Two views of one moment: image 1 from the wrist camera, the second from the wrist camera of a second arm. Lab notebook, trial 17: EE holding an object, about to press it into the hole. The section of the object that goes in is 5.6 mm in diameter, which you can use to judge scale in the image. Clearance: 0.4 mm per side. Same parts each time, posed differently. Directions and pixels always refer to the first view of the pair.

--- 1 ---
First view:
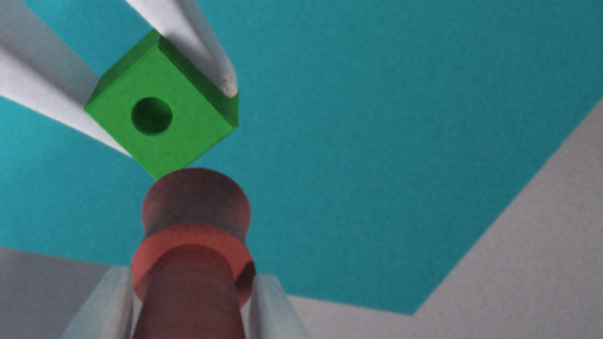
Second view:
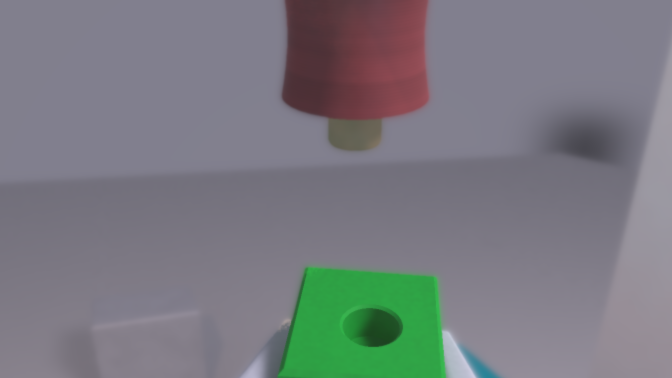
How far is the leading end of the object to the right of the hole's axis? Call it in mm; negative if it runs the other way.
8.9
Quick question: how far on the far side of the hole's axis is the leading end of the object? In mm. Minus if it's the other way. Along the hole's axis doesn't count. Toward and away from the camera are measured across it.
2.7
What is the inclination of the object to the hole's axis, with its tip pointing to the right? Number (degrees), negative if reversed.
-2
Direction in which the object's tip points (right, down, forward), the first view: [0.05, -0.51, 0.86]

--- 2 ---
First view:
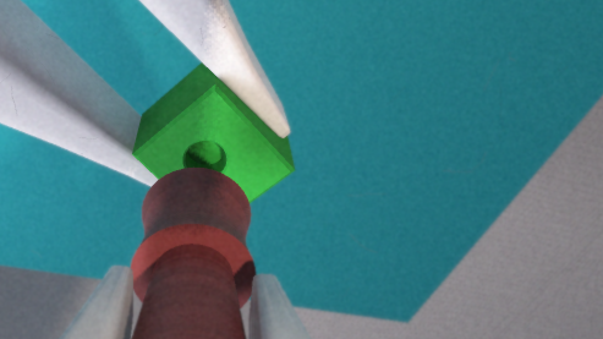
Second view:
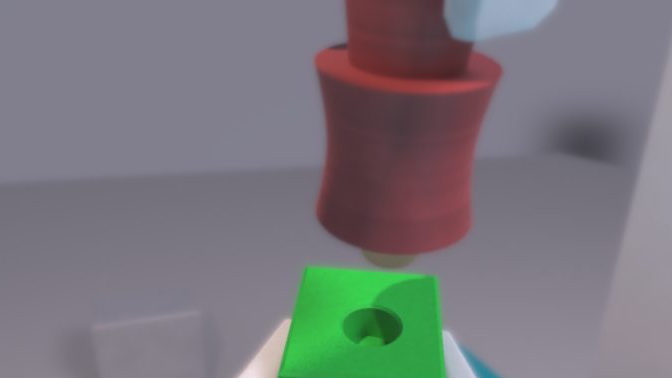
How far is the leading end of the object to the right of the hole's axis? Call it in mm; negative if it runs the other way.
-1.0
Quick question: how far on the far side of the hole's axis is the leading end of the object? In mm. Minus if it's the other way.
0.7
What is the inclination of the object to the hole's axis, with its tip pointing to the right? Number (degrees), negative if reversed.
0
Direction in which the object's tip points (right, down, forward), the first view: [0.05, -0.51, 0.86]

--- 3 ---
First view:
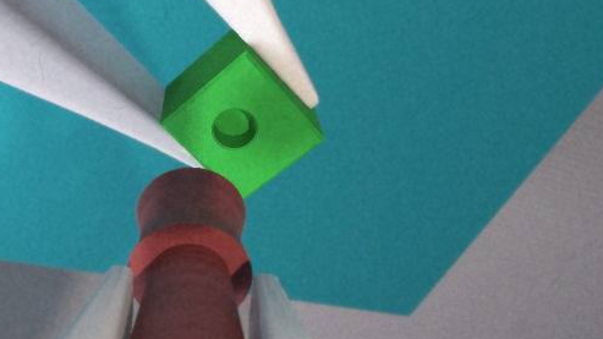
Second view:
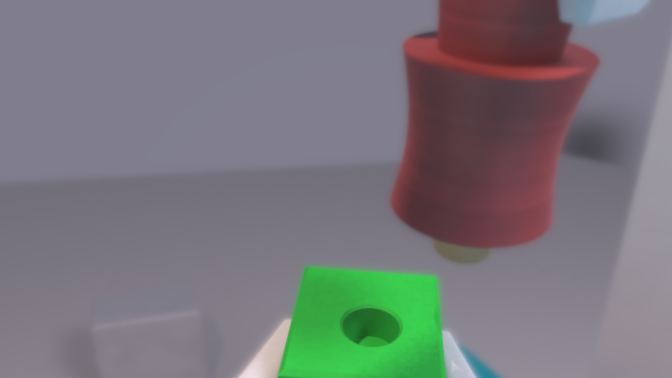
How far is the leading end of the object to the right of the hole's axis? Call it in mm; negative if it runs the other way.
-6.3
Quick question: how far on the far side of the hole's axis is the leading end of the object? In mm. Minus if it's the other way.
5.1
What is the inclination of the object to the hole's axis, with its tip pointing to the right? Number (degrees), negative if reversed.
-1
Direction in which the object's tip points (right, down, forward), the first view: [0.02, -0.51, 0.86]

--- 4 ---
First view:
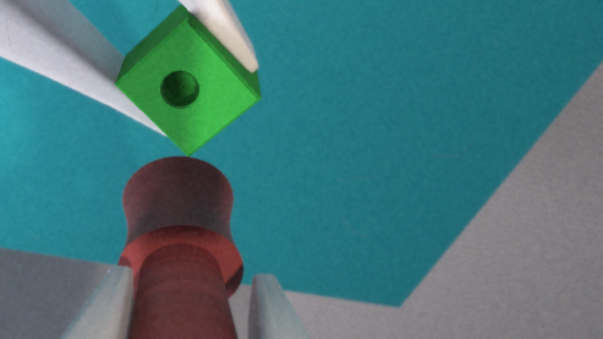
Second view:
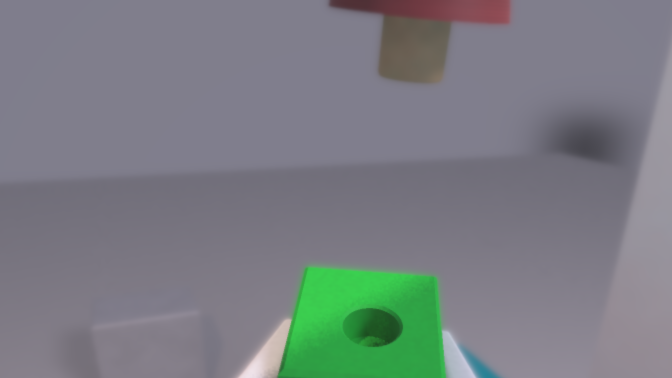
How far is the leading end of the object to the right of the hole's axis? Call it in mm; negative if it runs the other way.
1.2
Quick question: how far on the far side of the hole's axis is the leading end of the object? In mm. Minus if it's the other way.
3.1
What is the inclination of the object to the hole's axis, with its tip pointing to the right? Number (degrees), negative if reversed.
-5
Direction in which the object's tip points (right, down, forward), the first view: [-0.03, -0.62, 0.79]
